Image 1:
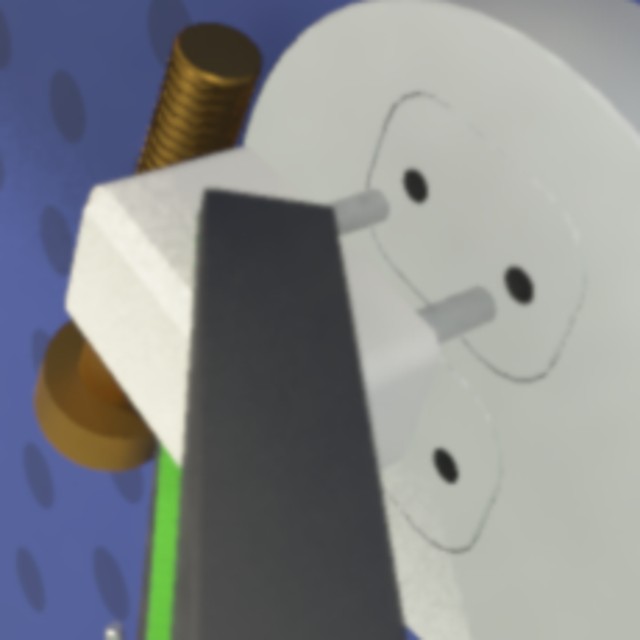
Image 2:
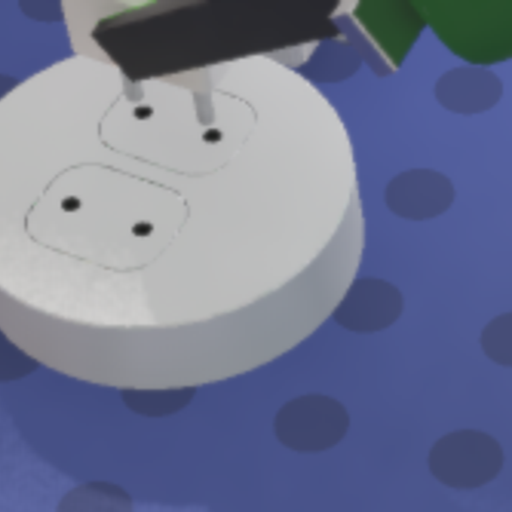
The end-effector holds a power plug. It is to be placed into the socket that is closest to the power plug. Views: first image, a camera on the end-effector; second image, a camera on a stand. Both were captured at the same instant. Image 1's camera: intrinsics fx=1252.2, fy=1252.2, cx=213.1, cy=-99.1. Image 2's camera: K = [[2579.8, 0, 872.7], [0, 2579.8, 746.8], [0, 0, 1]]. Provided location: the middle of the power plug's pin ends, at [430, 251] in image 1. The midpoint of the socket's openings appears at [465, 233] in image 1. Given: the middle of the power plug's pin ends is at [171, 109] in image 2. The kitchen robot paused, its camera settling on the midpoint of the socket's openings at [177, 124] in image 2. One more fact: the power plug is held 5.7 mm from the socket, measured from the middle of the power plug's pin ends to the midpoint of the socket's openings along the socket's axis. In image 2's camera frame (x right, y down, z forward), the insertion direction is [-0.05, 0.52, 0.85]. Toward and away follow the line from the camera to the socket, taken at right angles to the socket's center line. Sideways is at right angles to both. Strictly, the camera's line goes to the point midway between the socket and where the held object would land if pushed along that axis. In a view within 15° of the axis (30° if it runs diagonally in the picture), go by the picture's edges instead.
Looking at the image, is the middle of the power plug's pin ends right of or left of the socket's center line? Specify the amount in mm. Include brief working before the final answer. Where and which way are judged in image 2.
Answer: Tip at [171, 109], socket at [177, 124]
Gap along the axis ≈ 5.7 mm
Pushed straight in, it lands at [175, 126]
Its miss has a component of 3.0 px left
Scale that way ≈ 4.25 px/mm
Offset = 3.0 / 4.25 = 0.7 mm
So: 0.7 mm left
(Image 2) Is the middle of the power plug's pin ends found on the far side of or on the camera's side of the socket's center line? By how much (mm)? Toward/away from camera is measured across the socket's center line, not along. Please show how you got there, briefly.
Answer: Image 2: tip at [171, 109], socket at [177, 124]
Image 1: tip at [430, 251], socket at [465, 233]
Let g be the gap along the axis, d the offset away from image 2's camera, and s the offset to the right in image 2
s ≈ -0.7 mm
In image 2 it looks 3.6 mm out along the axis: 0.72 g + 0.69 d = 3.6
In image 1 it looks 0.5 mm across the axis (down is positive): -0.96 d + 0.27 s = 0.5
Solving: g = 5.7 mm, d = -0.7 mm
So: 0.7 mm to the camera's side
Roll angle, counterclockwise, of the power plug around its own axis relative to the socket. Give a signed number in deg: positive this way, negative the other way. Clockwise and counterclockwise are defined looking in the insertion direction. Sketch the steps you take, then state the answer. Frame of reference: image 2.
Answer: Across its tip, its midline runs from [127, 95] to [214, 123]
Matched to the socket, that would run from [128, 94] to [214, 124]
So it's rolled about 2° counterclockwise
So: 2
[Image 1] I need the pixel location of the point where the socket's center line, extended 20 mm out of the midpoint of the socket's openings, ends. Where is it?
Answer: [345, 280]
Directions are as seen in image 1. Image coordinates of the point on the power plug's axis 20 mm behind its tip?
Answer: [308, 297]
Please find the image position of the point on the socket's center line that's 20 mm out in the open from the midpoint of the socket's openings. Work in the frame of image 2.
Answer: [162, 61]
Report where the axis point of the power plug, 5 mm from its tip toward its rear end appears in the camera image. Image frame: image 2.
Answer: [167, 93]
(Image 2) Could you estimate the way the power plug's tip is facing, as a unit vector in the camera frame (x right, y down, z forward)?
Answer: [-0.07, 0.55, 0.83]
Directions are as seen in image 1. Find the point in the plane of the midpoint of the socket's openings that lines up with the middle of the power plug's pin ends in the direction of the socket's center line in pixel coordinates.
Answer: [462, 238]
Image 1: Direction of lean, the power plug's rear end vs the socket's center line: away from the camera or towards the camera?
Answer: Towards
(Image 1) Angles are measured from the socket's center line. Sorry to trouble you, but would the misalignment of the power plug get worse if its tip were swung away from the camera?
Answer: Yes
